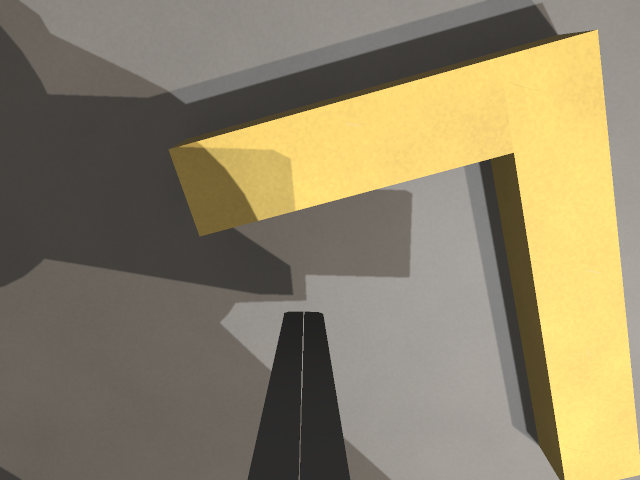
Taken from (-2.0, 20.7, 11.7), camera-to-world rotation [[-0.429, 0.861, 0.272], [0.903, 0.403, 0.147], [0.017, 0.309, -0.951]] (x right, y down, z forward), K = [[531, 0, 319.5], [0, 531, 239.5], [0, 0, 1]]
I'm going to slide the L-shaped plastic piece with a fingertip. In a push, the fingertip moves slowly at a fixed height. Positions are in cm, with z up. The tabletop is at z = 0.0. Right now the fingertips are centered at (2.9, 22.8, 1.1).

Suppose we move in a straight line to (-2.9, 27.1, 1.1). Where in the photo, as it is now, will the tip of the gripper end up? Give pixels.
(612, 169)

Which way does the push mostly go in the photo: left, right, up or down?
right

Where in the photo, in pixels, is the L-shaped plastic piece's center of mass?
(481, 230)

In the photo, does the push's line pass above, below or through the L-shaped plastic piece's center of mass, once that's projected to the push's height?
Through it

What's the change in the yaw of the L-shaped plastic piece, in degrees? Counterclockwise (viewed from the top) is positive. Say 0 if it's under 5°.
0
